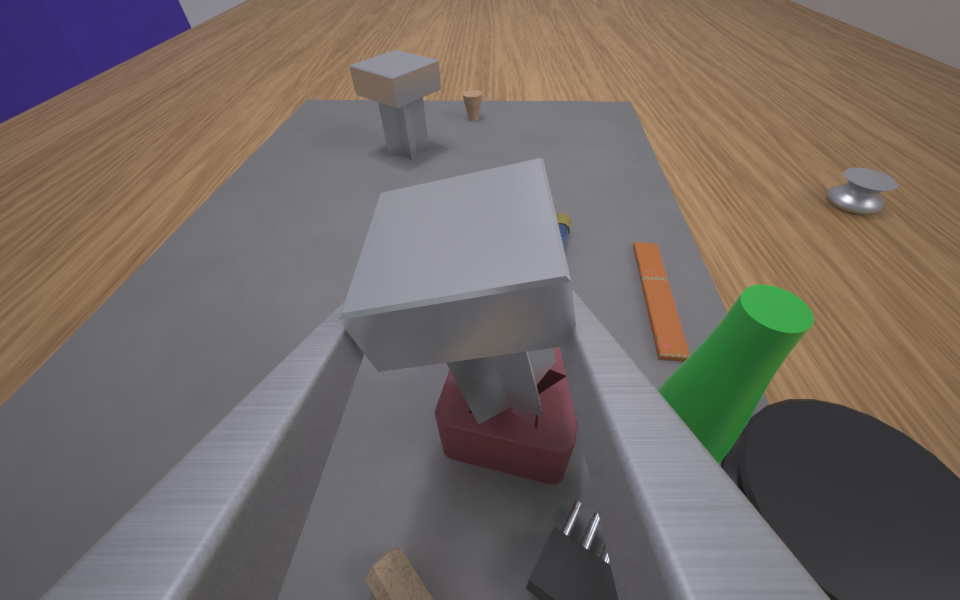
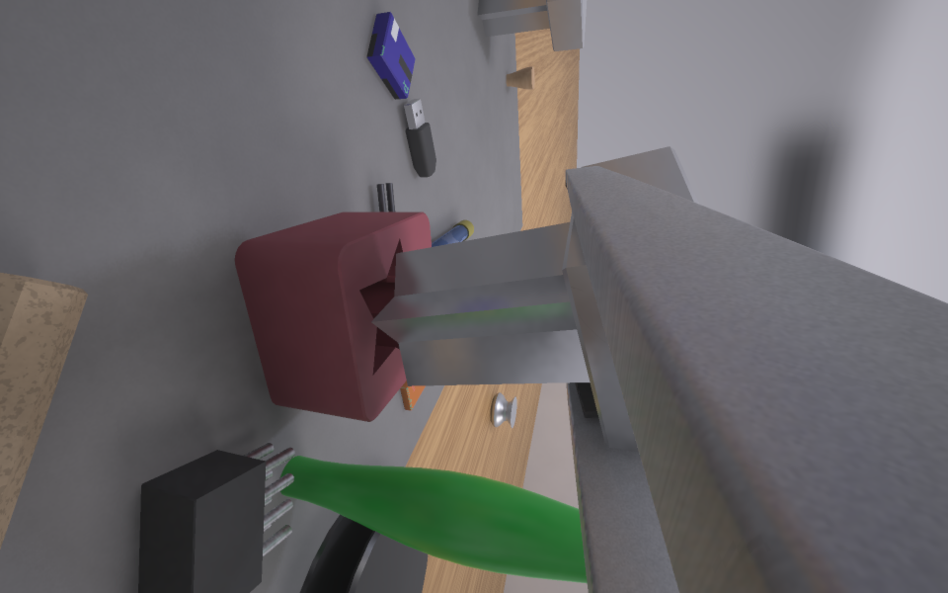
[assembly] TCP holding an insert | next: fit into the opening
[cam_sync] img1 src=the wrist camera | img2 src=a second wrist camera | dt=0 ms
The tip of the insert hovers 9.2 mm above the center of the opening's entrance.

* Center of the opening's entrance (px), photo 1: [511, 379]
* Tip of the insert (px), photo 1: [508, 380]
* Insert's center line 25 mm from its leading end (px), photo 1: [495, 344]
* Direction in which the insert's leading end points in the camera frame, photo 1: [0.23, 0.69, 0.69]
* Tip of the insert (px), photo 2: [413, 317]
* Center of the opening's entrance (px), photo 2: [397, 308]
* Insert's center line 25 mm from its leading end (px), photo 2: [486, 310]
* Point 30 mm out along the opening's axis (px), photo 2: [482, 316]
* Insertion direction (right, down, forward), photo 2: [-0.95, -0.06, 0.29]
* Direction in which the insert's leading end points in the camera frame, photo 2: [-0.91, 0.12, 0.39]
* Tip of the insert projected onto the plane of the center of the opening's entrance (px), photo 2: [387, 315]
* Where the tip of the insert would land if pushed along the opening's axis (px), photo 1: [507, 392]
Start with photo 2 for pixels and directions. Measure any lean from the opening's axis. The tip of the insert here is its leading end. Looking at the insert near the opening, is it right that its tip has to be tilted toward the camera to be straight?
Yes
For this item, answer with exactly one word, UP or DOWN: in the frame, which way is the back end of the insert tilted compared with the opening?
UP
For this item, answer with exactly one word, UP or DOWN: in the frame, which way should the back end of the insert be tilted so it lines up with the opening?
DOWN
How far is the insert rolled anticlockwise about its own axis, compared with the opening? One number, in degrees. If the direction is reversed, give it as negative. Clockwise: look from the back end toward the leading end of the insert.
15
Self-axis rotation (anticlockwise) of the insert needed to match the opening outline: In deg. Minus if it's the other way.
-15
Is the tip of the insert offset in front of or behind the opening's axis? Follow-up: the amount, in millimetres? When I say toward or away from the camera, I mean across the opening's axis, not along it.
In front, 5.9 mm
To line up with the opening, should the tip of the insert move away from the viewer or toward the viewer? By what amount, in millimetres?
Away, 5.9 mm
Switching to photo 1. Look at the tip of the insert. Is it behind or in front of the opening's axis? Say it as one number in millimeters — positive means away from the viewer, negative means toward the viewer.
-6.3
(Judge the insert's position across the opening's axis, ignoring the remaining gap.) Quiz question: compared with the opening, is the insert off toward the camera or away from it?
Toward it
